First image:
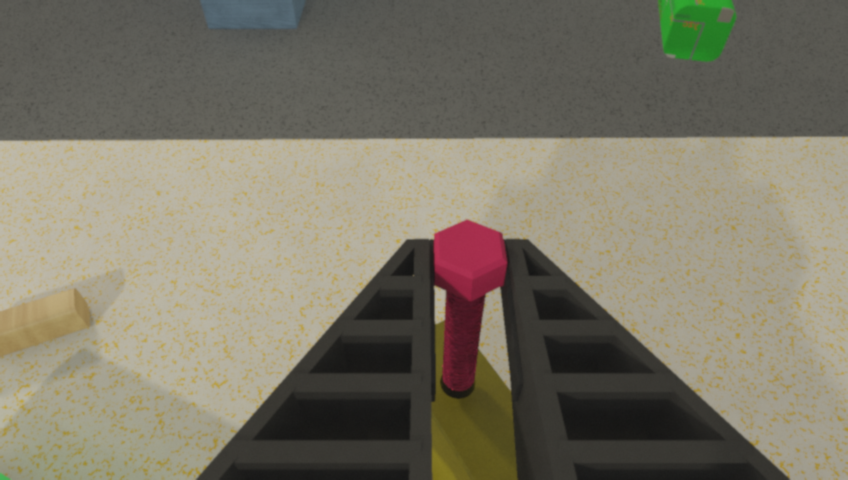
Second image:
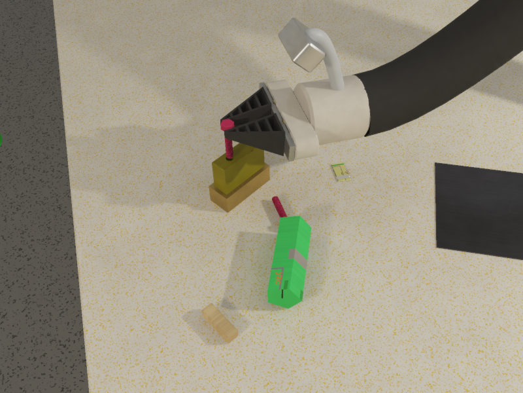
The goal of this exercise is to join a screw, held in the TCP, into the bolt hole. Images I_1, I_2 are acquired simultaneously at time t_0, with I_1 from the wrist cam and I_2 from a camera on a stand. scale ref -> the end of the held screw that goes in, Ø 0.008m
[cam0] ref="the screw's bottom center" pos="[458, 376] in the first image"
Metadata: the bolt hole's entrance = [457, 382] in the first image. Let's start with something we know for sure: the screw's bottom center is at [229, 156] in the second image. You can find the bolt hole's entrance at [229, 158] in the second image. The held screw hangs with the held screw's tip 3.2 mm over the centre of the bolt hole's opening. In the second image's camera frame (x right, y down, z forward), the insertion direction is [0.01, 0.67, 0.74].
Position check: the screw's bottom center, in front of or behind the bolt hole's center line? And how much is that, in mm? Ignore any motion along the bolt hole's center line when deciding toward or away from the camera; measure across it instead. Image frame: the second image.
0.0 mm
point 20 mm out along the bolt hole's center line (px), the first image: [462, 337]
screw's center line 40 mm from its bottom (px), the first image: [467, 270]
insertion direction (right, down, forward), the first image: [0.00, 0.68, 0.73]
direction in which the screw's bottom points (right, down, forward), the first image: [0.00, 0.68, 0.73]
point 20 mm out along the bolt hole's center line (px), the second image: [228, 144]
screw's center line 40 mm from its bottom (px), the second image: [227, 128]
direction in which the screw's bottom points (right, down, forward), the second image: [0.01, 0.67, 0.74]
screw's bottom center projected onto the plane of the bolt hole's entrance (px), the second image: [229, 158]
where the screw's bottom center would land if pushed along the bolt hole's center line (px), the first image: [457, 382]

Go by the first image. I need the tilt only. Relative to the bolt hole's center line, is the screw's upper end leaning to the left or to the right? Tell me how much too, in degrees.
0°
